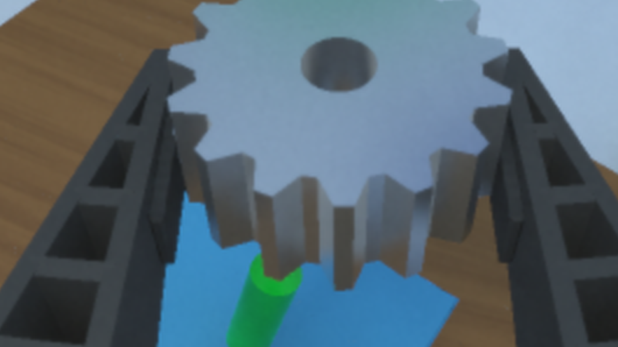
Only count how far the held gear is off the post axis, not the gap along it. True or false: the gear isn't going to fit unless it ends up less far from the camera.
True
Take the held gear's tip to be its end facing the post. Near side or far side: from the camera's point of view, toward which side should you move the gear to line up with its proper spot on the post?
Near side
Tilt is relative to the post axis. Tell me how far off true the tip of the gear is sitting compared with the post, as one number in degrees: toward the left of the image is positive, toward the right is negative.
-13°
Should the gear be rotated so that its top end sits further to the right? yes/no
yes
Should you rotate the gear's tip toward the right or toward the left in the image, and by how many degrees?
Toward the left, 13°
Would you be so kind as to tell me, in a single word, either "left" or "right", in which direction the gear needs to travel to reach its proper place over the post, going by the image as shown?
left
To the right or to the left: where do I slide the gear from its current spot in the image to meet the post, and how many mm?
To the left, 2 mm
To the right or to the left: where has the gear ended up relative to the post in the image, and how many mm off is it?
To the right, 2 mm
